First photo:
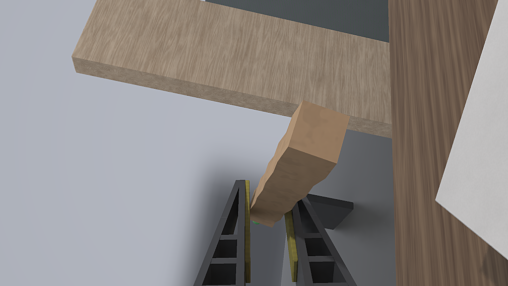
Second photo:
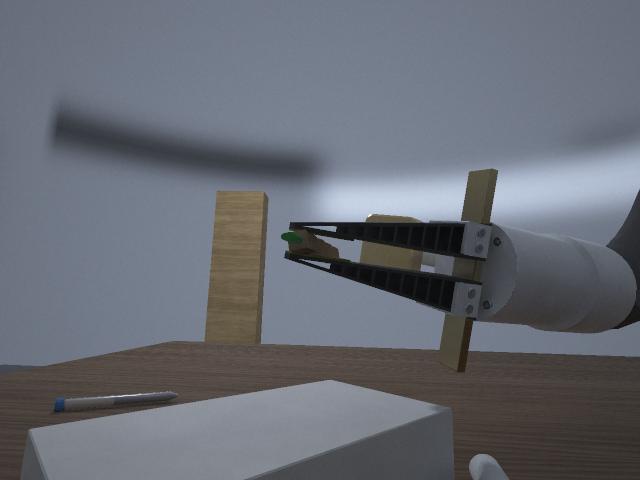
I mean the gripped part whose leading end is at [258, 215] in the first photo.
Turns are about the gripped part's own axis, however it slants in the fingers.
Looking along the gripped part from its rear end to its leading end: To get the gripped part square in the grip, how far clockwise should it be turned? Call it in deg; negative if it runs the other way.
-19
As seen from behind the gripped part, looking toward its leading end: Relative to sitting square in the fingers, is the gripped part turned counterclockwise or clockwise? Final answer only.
clockwise
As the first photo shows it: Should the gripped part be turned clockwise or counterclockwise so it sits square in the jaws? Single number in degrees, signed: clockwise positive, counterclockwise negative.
-19
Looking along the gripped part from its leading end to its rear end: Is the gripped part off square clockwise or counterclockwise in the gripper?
counterclockwise
